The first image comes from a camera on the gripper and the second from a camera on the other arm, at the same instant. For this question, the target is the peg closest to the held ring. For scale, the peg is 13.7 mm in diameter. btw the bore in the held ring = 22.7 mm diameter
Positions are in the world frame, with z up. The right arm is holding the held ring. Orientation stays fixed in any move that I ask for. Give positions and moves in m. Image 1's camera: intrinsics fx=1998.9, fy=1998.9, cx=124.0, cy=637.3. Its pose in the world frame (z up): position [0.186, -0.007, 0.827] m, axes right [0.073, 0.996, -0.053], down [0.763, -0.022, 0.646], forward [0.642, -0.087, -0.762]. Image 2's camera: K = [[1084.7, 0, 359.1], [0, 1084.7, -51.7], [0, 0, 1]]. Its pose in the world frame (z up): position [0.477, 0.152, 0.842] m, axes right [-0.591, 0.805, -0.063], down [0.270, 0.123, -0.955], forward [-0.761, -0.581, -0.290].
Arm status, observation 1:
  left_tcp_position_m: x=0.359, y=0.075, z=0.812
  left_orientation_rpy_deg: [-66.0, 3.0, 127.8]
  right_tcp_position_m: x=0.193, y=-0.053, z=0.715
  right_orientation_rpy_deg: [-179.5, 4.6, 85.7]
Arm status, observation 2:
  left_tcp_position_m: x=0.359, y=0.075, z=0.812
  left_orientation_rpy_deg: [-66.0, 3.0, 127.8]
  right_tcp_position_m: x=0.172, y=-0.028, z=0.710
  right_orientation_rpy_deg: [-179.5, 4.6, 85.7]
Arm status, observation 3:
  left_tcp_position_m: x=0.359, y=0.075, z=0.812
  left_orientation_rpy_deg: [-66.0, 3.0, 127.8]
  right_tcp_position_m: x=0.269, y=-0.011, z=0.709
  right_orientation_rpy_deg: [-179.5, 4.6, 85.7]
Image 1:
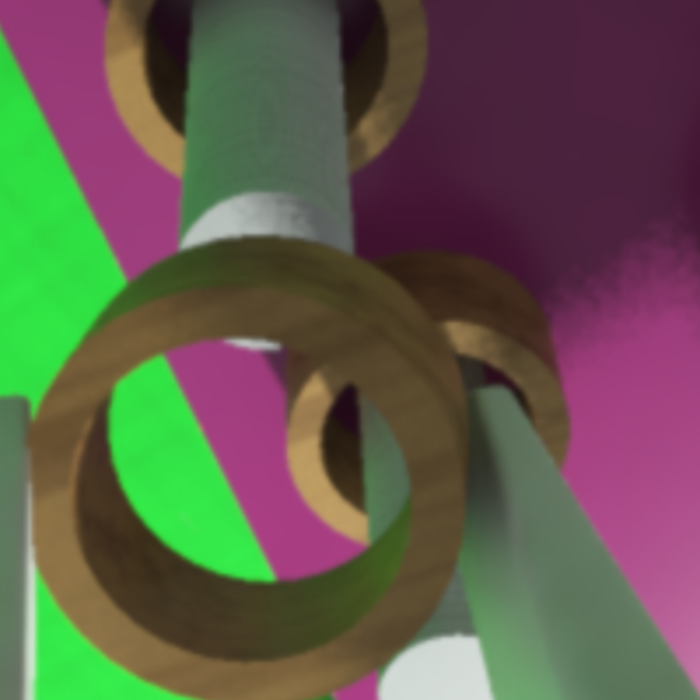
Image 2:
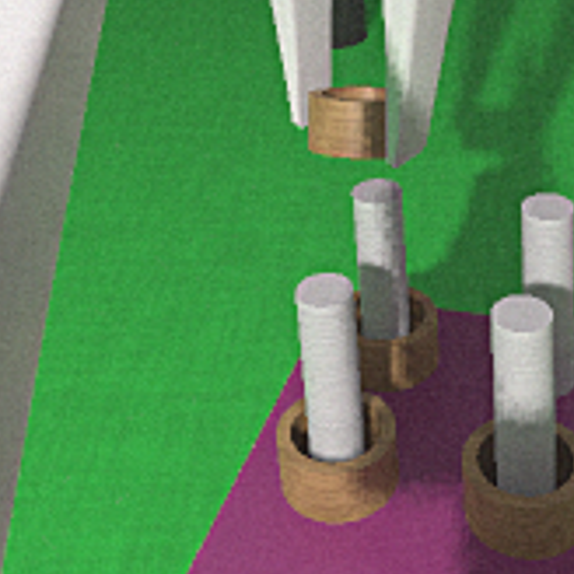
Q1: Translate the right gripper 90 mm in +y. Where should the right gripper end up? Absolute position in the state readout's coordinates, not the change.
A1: x=0.269, y=0.079, z=0.709

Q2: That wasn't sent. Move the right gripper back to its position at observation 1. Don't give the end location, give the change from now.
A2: x=-0.076, y=-0.042, z=0.006
